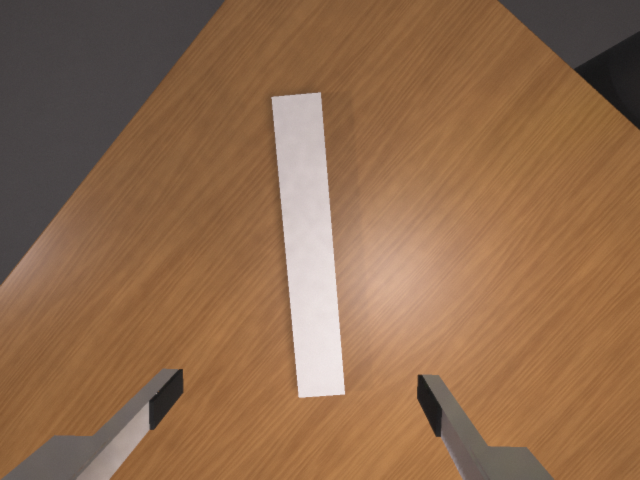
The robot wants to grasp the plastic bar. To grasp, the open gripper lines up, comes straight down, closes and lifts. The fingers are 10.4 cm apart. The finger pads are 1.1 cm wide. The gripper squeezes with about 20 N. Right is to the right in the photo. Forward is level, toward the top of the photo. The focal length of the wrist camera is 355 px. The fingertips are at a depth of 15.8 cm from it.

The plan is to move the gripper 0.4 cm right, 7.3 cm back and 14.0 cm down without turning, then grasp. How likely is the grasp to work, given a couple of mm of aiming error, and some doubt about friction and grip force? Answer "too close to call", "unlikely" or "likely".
too close to call

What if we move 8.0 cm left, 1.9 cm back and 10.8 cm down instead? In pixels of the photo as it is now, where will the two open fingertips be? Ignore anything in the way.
[136, 336] and [272, 339]

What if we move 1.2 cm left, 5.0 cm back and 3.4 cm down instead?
[188, 439] and [376, 444]
